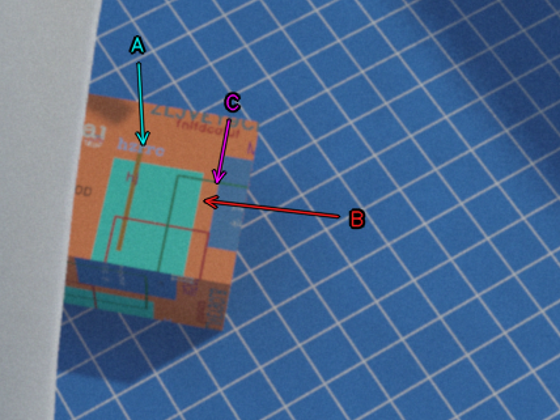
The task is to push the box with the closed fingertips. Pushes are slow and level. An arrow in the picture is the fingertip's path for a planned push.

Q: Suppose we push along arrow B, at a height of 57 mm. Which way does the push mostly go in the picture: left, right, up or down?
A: left

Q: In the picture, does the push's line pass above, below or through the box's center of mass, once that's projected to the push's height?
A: Through it

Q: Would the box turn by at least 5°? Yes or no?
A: No
